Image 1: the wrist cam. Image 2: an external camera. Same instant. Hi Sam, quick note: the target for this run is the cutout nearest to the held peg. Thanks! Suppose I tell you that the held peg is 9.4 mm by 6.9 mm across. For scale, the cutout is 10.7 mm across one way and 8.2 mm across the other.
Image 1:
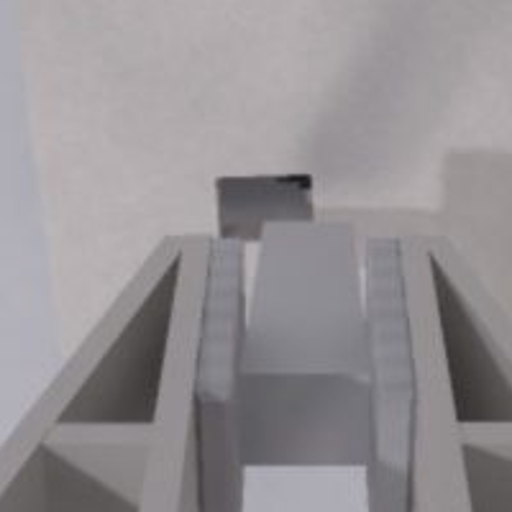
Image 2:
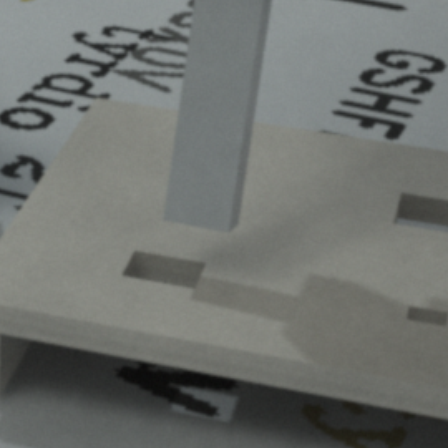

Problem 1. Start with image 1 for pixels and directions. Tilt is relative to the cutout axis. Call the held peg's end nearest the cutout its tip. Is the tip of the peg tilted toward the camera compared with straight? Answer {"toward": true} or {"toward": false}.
{"toward": false}
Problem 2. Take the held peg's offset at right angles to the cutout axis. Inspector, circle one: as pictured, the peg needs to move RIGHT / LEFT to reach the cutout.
Left
